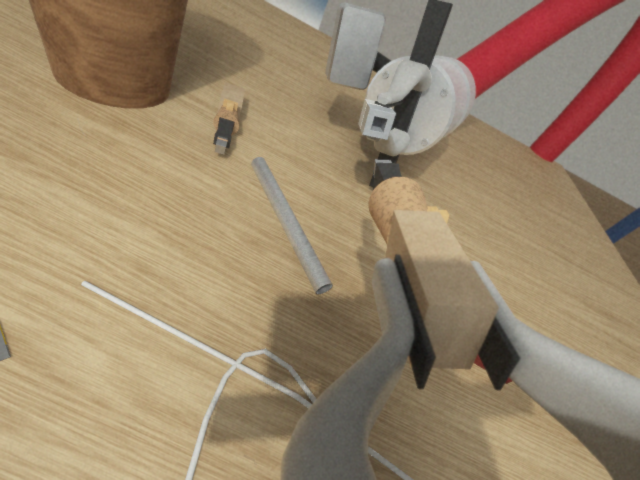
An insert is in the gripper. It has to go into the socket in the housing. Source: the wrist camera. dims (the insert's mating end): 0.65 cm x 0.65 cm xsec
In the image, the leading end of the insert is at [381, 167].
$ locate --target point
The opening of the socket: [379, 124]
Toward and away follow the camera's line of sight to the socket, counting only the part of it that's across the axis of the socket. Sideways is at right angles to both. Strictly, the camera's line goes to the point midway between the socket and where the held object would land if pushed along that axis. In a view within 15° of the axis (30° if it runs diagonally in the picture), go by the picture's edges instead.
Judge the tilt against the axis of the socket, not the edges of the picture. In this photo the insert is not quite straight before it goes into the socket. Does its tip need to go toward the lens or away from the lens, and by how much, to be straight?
Toward the lens, 3°
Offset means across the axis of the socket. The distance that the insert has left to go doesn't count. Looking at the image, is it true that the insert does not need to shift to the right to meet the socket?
No
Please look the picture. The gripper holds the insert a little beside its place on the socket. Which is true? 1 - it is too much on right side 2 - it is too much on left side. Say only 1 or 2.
2
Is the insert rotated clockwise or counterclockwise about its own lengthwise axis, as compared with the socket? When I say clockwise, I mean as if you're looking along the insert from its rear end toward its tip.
counterclockwise
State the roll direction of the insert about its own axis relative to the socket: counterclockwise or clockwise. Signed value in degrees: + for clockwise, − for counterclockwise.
-10
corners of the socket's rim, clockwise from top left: [374, 116], [387, 119], [383, 132], [370, 130]
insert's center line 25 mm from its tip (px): [391, 192]
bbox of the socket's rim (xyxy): [370, 116, 387, 132]
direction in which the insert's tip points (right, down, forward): [0.01, -0.54, 0.84]
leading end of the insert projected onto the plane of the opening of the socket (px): [366, 130]
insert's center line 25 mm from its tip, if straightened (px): [392, 194]
